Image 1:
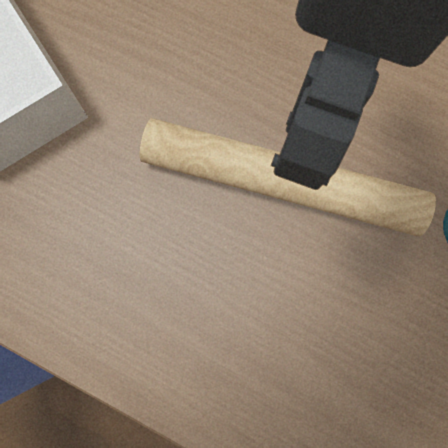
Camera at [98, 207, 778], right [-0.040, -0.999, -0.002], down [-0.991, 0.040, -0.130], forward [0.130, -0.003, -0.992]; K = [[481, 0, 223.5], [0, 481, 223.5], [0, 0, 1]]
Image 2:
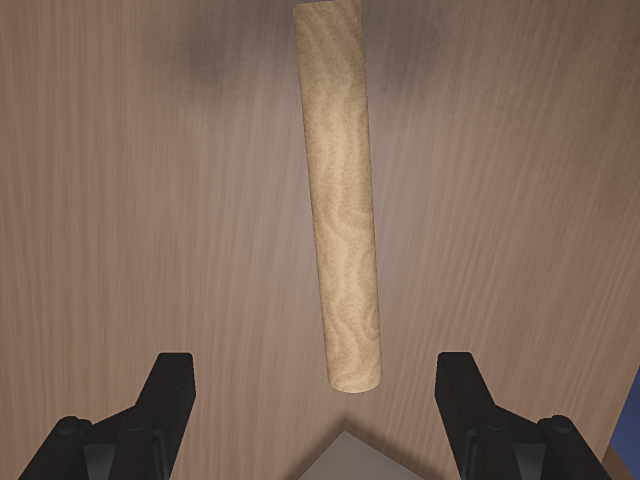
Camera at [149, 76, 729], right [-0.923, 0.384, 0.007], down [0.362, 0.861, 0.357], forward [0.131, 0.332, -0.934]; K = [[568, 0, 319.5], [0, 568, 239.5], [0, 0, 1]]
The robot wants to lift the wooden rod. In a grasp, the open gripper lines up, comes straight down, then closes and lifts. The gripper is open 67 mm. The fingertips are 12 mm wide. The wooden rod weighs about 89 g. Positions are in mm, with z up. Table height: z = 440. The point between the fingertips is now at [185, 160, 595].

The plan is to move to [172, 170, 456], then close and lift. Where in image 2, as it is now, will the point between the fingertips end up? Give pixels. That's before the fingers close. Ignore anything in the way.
[345, 224]

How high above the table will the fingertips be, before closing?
16 mm

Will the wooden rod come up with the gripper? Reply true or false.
true
